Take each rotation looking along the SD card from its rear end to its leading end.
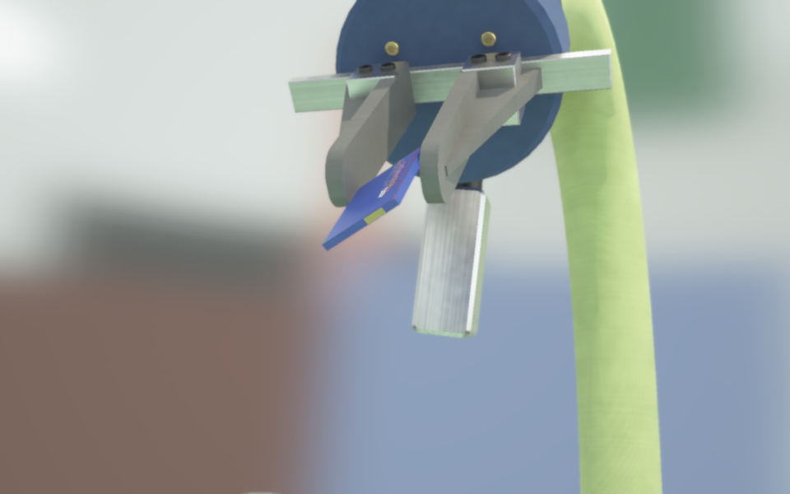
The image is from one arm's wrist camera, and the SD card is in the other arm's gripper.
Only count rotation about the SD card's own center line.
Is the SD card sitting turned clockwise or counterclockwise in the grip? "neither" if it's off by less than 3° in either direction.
clockwise
